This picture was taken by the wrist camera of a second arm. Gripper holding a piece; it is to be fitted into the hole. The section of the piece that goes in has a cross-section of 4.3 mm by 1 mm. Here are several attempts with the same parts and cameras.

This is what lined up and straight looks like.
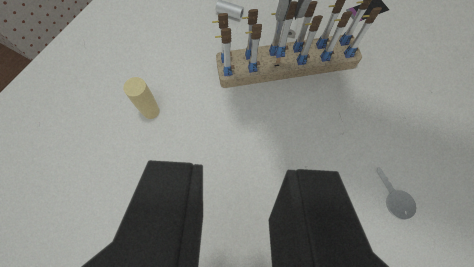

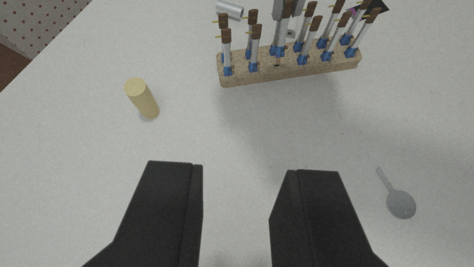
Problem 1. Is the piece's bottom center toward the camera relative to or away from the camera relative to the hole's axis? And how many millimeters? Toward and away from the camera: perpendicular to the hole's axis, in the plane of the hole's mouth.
1.4 mm toward
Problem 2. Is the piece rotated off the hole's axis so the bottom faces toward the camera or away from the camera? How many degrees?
0°
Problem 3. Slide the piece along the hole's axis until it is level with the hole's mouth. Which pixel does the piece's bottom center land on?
(276,66)
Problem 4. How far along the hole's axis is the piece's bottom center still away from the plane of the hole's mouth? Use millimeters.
5.9 mm

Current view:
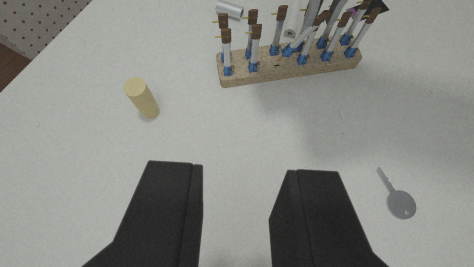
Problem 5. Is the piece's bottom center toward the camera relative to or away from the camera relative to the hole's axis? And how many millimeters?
0.1 mm toward
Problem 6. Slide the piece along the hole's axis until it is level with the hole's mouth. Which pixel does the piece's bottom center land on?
(277,65)
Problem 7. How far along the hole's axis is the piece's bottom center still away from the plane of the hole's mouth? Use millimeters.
7.9 mm

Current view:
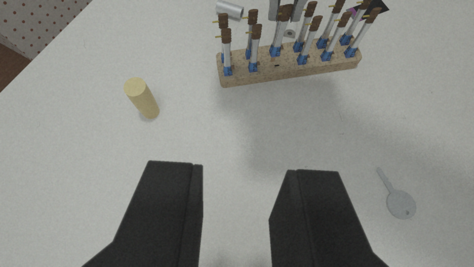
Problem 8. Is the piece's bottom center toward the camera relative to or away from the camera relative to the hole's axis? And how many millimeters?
2.7 mm toward
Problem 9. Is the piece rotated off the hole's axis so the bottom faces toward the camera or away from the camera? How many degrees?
4° away
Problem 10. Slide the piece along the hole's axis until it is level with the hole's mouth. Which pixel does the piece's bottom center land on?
(271,66)
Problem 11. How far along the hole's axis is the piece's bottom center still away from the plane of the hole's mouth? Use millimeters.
8.7 mm

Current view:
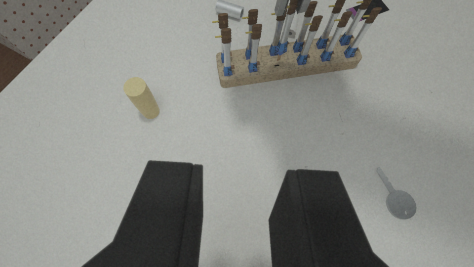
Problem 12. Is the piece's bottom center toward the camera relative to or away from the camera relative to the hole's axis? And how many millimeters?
0.2 mm toward
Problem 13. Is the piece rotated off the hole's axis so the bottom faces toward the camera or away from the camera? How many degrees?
1° toward
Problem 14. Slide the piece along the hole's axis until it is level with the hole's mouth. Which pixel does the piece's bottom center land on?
(277,65)
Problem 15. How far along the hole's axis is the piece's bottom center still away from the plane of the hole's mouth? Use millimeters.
9.5 mm

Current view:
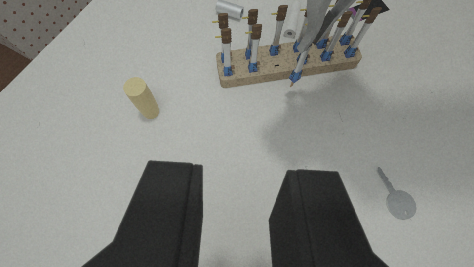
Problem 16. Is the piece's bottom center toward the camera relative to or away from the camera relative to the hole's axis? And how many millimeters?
20.7 mm toward
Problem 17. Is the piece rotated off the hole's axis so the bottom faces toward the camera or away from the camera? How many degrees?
0°
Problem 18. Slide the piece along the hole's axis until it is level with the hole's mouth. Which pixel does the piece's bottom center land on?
(290,87)
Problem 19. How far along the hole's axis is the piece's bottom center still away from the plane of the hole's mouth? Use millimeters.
2.1 mm

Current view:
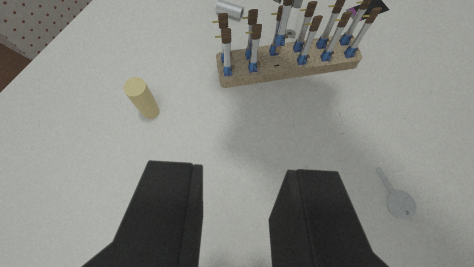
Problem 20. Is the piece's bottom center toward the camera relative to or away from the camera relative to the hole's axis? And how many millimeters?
7.6 mm away
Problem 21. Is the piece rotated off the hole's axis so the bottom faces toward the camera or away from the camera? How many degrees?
0°
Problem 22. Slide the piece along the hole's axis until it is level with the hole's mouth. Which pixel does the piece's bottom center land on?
(275,59)
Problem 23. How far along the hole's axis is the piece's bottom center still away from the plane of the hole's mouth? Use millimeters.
11.2 mm

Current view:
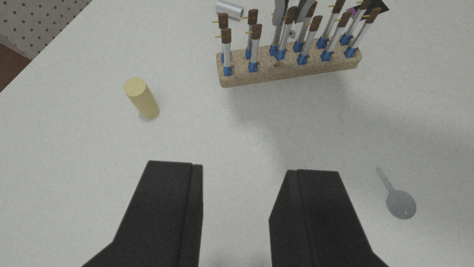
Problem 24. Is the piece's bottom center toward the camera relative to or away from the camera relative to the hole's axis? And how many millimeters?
0.0 mm
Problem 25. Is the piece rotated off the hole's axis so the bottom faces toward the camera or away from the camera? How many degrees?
0°
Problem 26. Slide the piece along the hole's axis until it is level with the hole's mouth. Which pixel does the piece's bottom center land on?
(277,65)
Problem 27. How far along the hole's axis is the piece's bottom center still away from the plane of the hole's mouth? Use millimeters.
0.2 mm
